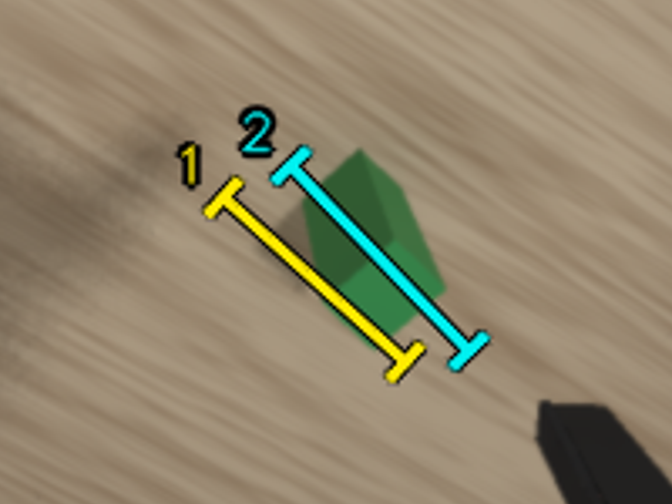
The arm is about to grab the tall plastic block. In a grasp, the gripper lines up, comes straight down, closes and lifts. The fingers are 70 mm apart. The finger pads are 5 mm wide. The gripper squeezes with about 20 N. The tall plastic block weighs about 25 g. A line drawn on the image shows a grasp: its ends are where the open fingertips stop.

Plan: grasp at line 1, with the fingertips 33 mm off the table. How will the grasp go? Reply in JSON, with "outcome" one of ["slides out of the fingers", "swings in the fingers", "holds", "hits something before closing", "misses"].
{"outcome": "misses"}
